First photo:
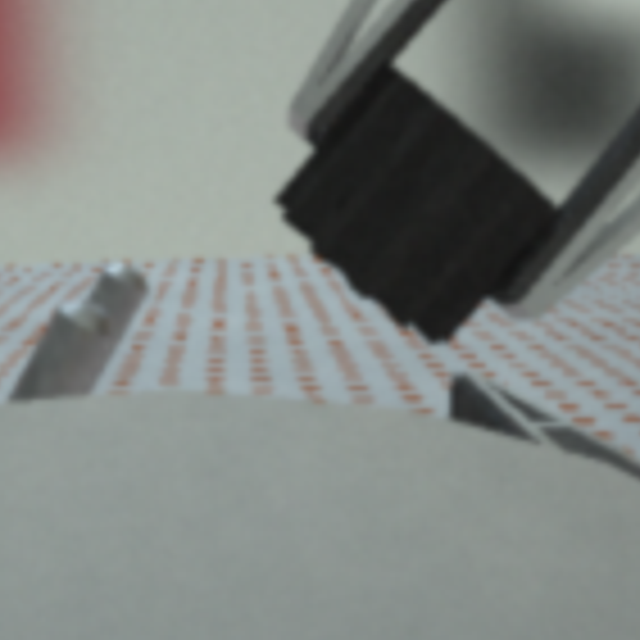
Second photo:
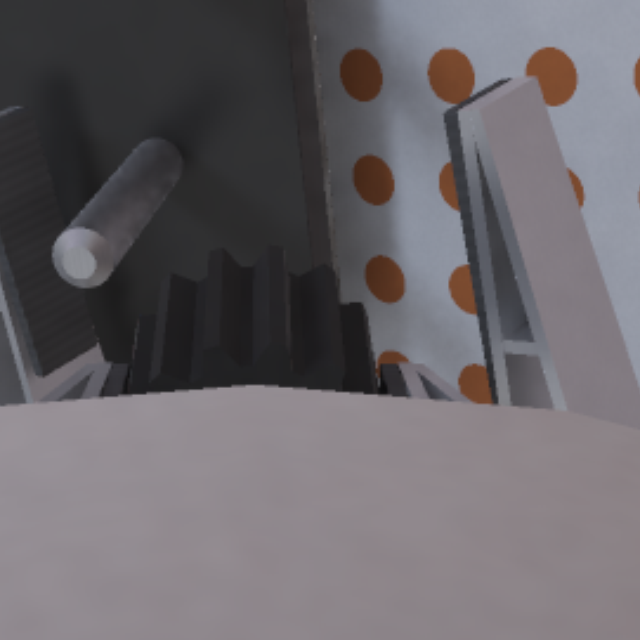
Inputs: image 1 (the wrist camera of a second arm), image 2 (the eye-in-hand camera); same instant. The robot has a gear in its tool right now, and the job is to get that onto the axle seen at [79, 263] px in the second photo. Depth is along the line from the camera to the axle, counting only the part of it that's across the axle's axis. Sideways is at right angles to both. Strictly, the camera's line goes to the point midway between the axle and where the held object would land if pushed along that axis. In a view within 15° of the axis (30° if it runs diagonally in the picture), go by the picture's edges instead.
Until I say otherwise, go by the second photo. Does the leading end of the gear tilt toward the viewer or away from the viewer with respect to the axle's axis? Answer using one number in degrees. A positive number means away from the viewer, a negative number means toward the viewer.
-1.4
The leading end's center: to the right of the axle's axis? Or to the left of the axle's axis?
Right
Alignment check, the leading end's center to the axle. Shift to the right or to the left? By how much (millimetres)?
Left, 23.0 mm
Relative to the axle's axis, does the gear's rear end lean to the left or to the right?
Right
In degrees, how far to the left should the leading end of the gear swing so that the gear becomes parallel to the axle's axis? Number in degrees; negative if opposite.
-11.3
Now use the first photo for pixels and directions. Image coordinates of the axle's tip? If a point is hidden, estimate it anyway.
(94, 307)
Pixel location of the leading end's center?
(361, 269)
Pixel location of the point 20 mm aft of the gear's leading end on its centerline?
(471, 140)
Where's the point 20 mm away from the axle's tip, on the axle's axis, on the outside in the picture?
(173, 167)
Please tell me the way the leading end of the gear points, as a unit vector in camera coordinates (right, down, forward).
[-0.59, 0.71, 0.38]
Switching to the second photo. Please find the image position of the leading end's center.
(254, 352)
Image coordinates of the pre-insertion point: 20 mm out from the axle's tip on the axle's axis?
(32, 322)
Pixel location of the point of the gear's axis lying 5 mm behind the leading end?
(253, 375)
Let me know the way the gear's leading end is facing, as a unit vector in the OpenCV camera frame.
[0.00, -0.54, 0.84]
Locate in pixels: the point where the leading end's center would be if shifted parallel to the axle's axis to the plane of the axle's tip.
(281, 285)
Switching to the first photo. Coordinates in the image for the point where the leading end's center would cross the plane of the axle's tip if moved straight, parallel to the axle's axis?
(270, 418)
